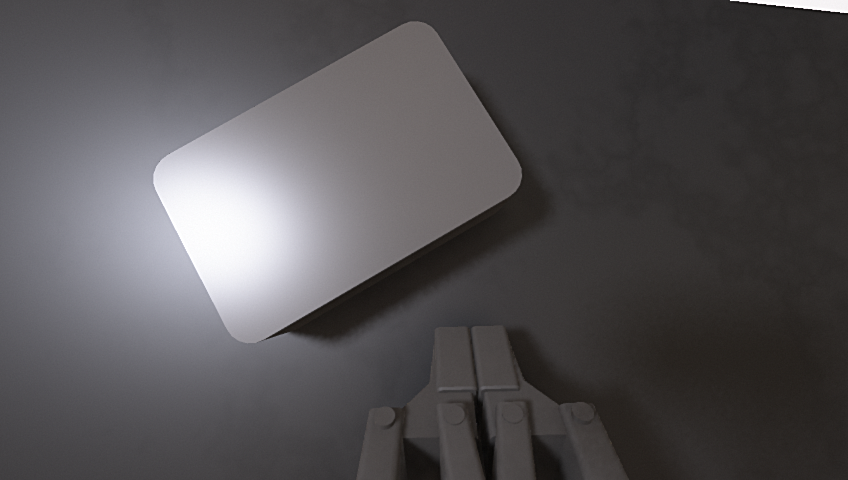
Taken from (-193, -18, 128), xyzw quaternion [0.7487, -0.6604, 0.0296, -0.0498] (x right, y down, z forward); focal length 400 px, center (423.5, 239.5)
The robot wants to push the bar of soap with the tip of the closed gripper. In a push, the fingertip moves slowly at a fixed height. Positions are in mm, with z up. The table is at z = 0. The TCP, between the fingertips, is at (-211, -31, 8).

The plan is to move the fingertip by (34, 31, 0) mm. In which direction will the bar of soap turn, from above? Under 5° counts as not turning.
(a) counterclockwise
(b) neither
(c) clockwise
b

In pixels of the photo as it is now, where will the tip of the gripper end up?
(380, 226)

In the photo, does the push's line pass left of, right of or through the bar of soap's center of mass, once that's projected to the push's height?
Through it

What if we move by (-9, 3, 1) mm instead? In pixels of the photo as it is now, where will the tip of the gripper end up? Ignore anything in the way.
(457, 383)

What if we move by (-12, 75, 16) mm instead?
(177, 374)
